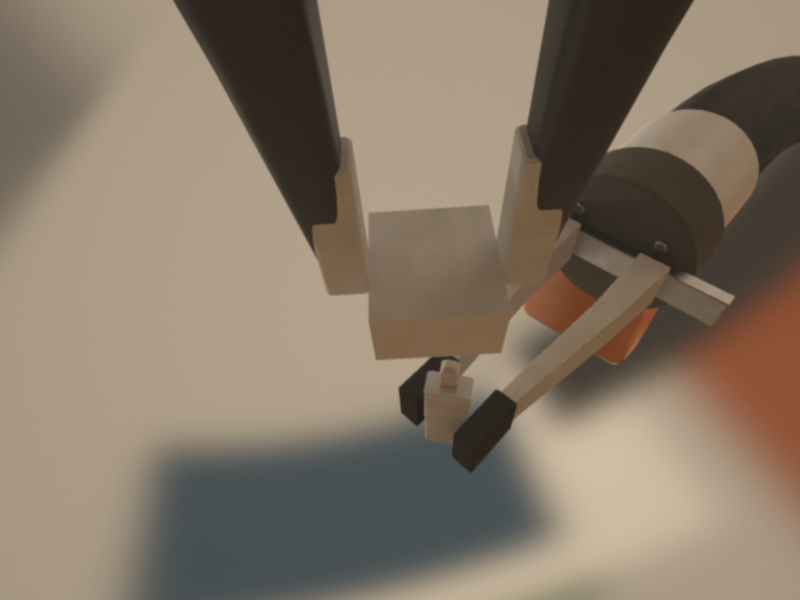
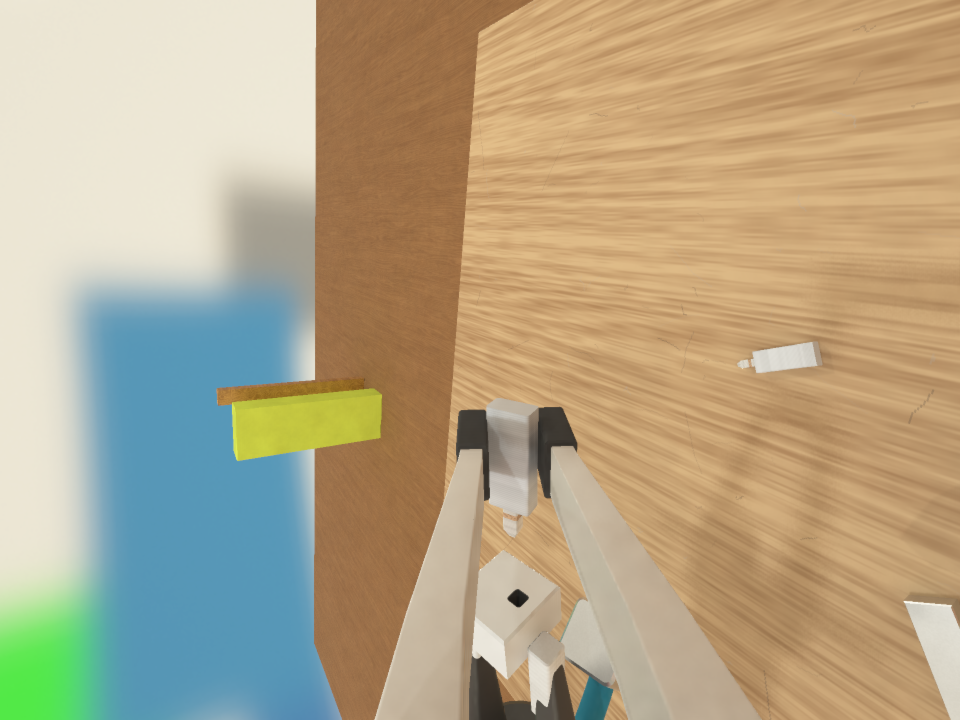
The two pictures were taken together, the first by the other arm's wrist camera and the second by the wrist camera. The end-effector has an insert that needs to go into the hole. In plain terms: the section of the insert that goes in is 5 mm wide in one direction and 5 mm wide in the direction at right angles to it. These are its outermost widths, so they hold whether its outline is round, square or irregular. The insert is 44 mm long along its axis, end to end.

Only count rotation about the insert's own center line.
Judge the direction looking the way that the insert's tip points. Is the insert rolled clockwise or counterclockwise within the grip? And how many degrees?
32° clockwise
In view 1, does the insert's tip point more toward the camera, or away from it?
Toward
